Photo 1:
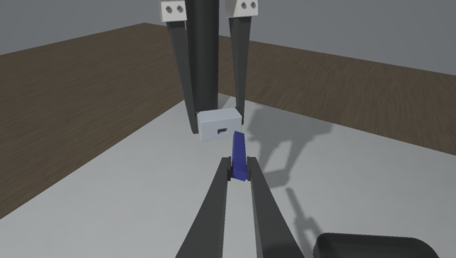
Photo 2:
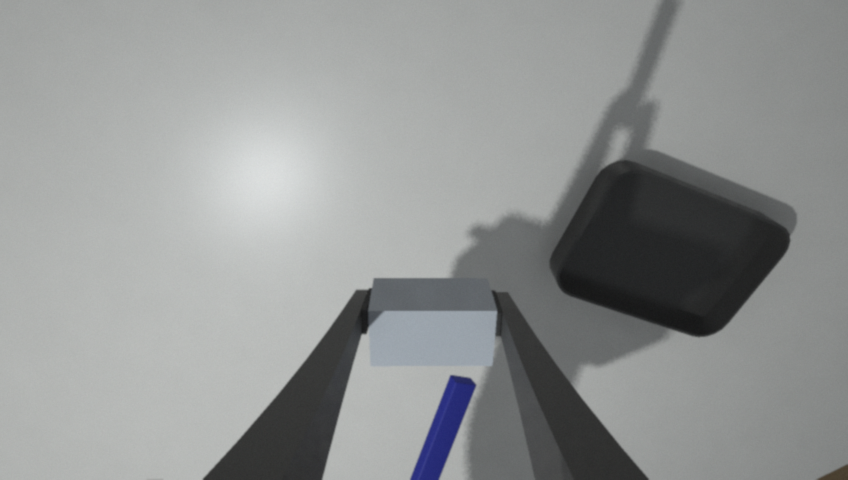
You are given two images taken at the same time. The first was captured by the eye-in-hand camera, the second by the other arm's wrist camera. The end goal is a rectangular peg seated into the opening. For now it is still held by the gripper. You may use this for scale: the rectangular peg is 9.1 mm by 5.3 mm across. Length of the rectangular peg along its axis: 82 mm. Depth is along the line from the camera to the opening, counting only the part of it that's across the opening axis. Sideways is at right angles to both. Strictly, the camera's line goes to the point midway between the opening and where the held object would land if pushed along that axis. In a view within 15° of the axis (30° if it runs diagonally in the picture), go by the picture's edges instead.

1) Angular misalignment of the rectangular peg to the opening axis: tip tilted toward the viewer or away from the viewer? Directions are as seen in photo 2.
Away

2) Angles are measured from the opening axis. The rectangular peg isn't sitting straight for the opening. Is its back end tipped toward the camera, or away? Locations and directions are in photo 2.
Toward

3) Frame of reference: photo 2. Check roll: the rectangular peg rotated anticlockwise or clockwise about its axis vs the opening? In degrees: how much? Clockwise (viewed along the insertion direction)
19° clockwise

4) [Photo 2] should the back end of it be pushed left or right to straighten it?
right

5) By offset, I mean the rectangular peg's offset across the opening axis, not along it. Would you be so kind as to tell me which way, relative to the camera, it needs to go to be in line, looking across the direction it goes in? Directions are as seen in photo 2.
Away from the camera

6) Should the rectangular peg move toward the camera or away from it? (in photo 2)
away

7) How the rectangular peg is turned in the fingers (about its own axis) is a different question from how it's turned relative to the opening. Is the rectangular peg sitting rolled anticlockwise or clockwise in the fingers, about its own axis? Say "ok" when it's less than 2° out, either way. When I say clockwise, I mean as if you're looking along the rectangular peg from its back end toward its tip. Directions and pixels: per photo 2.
Clockwise
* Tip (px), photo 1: [238, 134]
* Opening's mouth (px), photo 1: [222, 131]
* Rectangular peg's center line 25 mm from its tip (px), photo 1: [238, 143]
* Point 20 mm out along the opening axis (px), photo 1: [229, 142]
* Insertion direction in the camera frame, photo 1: [-0.31, -0.48, 0.82]
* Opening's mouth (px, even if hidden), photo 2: [433, 343]
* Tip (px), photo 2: [463, 379]
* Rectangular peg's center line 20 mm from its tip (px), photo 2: [444, 428]
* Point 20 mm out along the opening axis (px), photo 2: [431, 388]
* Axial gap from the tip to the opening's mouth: 13.9 mm
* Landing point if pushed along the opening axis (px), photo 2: [465, 347]
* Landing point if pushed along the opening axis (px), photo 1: [233, 127]

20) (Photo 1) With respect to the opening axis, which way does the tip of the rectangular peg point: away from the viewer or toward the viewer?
Away

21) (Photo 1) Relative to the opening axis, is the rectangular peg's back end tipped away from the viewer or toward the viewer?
Toward
